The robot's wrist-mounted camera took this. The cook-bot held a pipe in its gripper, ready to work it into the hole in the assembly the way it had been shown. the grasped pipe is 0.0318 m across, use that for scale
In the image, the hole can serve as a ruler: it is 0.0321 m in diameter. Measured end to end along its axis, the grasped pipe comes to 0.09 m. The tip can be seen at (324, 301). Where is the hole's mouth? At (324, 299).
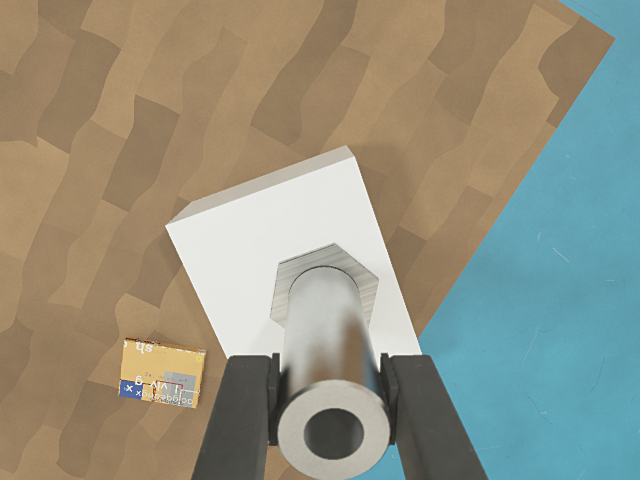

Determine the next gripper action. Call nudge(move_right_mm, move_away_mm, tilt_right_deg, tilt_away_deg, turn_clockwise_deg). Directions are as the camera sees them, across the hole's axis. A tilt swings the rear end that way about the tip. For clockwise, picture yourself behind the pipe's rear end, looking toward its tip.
nudge(0.1, 0.0, 0, 0, 0)
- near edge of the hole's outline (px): (321, 265)
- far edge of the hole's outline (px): (326, 331)
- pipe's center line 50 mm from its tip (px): (328, 358)
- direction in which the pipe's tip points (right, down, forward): [-0.02, -0.28, 0.96]
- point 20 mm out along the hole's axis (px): (325, 318)
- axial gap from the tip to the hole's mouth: 2 mm
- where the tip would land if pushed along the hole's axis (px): (323, 299)
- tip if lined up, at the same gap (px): (324, 301)
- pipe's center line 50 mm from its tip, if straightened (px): (328, 358)
